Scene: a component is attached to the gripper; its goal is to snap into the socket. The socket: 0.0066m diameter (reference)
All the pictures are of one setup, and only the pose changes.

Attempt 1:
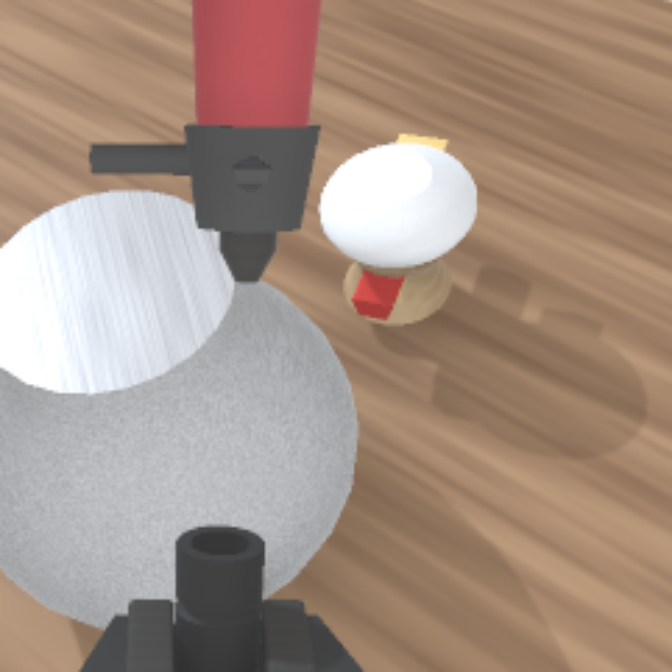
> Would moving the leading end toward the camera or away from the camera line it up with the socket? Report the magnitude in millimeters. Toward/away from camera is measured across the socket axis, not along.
Toward, 2.1 mm

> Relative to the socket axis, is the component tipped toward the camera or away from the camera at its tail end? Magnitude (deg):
Away, 2°

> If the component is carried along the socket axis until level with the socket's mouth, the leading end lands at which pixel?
(236, 535)

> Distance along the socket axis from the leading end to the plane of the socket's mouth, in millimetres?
28.0 mm

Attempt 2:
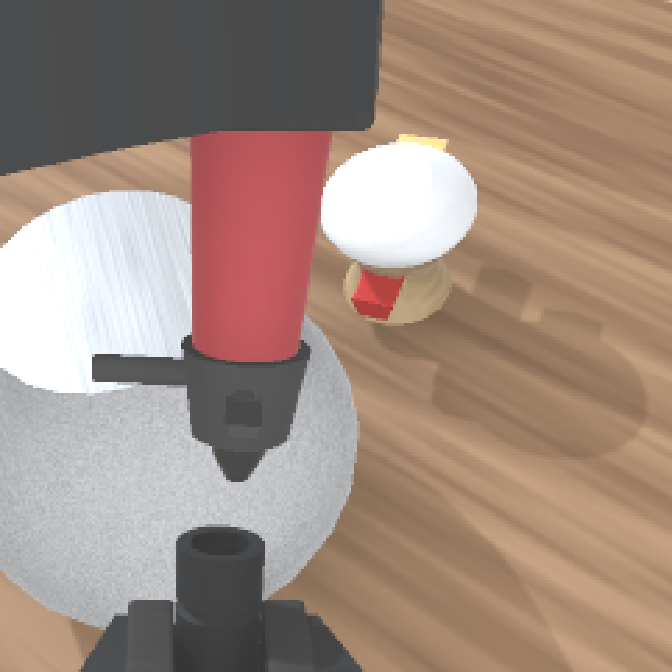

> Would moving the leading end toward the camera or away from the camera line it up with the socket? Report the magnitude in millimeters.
Toward, 1.1 mm

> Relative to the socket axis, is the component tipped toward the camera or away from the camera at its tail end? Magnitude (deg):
Toward, 4°

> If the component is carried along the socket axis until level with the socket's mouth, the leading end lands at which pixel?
(234, 539)

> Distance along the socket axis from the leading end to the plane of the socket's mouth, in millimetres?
7.2 mm

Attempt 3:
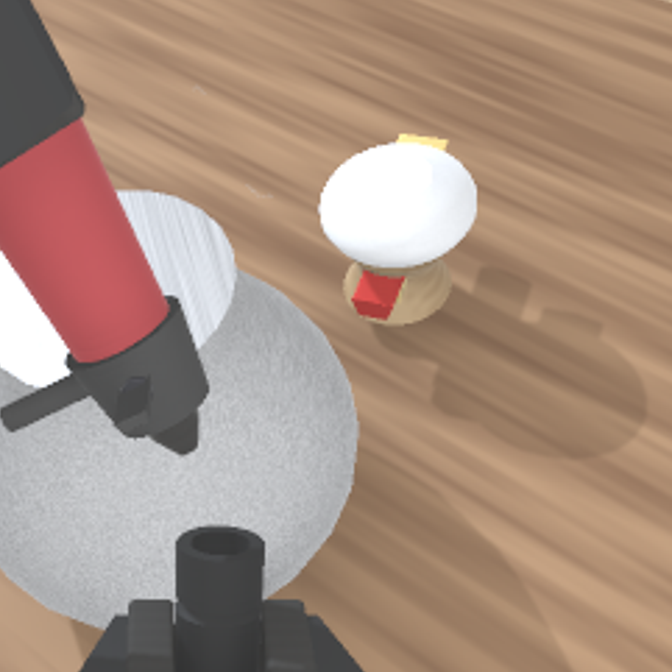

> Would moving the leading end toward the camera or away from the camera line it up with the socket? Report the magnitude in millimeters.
Toward, 0.6 mm

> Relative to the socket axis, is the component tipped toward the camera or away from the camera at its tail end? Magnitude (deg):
Toward, 9°

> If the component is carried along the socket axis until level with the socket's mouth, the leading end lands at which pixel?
(186, 539)

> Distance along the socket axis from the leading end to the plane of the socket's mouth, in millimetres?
10.6 mm

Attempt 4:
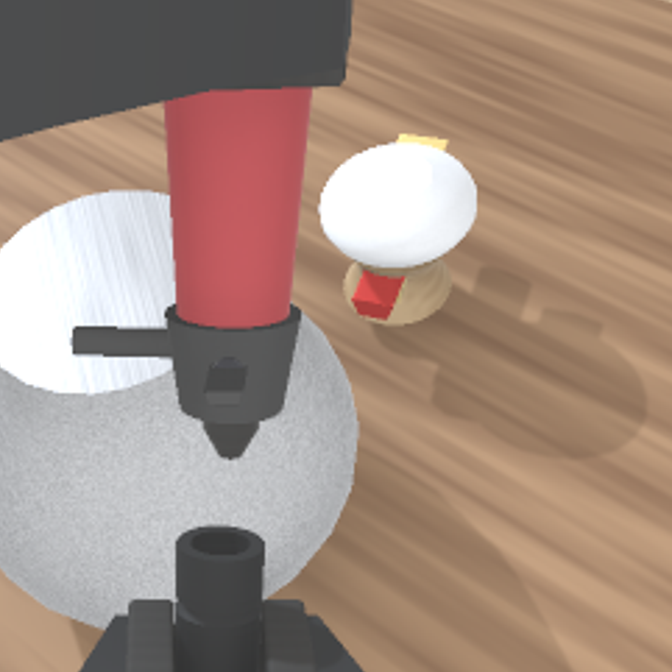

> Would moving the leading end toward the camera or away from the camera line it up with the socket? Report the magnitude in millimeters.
Away, 4.0 mm

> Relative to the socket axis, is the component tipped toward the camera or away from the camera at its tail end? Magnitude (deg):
Toward, 3°

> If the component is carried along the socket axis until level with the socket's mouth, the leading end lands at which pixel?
(226, 558)

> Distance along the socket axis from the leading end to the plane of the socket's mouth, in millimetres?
11.6 mm

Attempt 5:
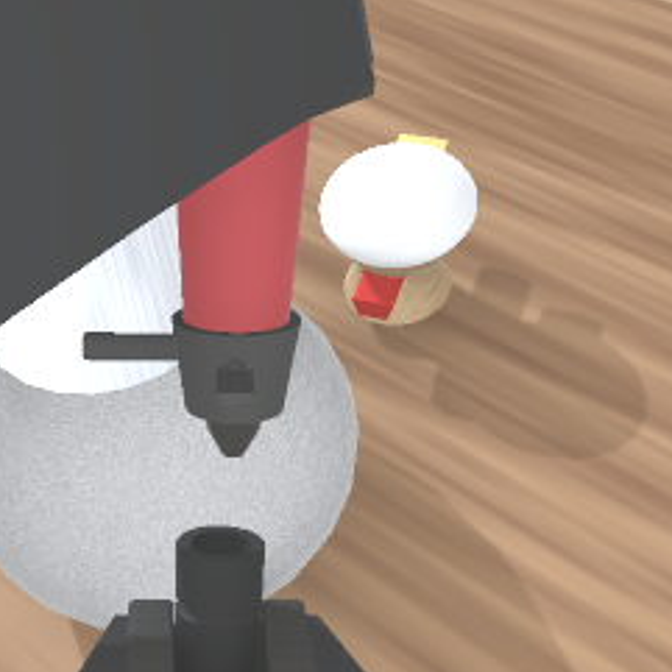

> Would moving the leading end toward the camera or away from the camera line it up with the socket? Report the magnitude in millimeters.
Toward, 1.2 mm

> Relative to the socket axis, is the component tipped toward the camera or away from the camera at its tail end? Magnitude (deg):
Toward, 3°

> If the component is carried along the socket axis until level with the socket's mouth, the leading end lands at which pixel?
(229, 538)

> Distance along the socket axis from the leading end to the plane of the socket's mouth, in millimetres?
10.0 mm
